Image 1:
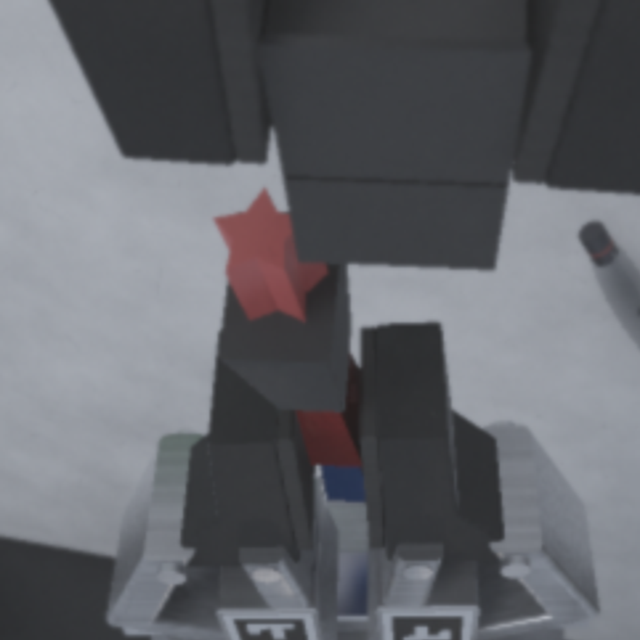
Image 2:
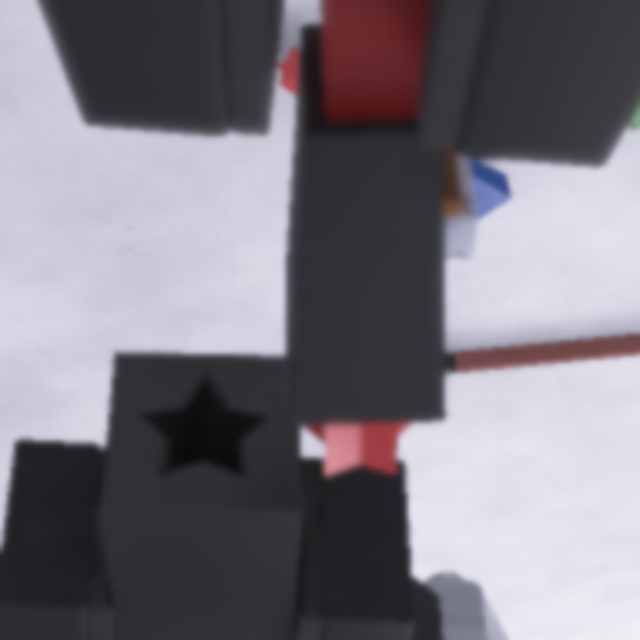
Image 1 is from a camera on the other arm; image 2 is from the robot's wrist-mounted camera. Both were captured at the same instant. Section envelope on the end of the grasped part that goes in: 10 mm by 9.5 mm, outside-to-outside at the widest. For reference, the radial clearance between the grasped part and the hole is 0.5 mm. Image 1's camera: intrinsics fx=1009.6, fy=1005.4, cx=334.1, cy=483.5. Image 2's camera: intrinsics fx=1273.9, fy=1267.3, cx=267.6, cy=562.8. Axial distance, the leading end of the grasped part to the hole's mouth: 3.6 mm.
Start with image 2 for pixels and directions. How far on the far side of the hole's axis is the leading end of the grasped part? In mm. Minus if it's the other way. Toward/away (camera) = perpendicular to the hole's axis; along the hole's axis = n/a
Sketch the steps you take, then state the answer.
Image 2: tip at [358, 440], hole at [204, 428]
Image 1: tip at [259, 231], hole at [402, 183]
Let g be the gap along the axis, d the offset away from image 2's camera, and s the offset to the right in image 2
s ≈ 14.0 mm
In image 2 it looks -1.4 mm out along the axis: 0.6 g + 0.79 d - 0.08 s = -1.4
In image 1 it looks 4.3 mm out along the axis: 0.59 g - 0.81 d - 0.02 s = 4.3
Solving: g = 3.6 mm, d = -3.1 mm
Final answer: -3.1

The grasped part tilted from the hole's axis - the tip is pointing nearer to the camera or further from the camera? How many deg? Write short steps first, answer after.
Tip at [358, 440]
30 mm back along its center line: [366, 154]
If it were straight, that would be at [396, 178]
The difference has a component of 24.9 px further from the camera
At about 10.0 px/mm, that's 24.9 / 10.0 = 2.5 mm
Its tail end leans asin(2.5 / 30) = 5° that way, so its tip points nearer to the camera
Final answer: nearer, 5 degrees

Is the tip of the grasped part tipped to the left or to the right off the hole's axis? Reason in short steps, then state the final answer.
Tip at [358, 440]
30 mm back along its center line: [366, 154]
If it were straight, that would be at [396, 178]
The difference has a component of 29.6 px to the left
At about 14.51 px/mm, that's 29.6 / 14.51 = 2.0 mm
Its tail end leans asin(2.0 / 30) = 4° that way, so its tip points to the right
Final answer: right

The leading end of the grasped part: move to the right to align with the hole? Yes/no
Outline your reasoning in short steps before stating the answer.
Tip at [358, 440], hole at [204, 428]
Gap along the axis ≈ 3.6 mm
Pushed straight in, it lands at [354, 463]
Its miss has a component of 152.4 px to the right
Scale that way ≈ 10.92 px/mm
Offset = 152.4 / 10.92 = 14.0 mm
Final answer: no

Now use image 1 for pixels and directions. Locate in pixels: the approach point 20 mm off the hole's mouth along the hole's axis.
[402, 290]

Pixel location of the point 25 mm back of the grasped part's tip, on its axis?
[301, 332]

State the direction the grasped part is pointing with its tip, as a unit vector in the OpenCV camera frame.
[-0.13, -0.25, -0.96]

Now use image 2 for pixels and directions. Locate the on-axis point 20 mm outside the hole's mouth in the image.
[200, 274]

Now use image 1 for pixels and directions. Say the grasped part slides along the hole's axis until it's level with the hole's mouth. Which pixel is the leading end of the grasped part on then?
[254, 210]

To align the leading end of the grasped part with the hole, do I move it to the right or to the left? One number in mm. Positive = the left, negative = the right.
-14.3

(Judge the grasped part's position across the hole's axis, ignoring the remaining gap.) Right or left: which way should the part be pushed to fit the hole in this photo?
It should be pushed to the right.

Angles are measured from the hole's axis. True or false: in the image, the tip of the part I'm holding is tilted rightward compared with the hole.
False

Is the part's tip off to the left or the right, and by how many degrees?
The left, 5°
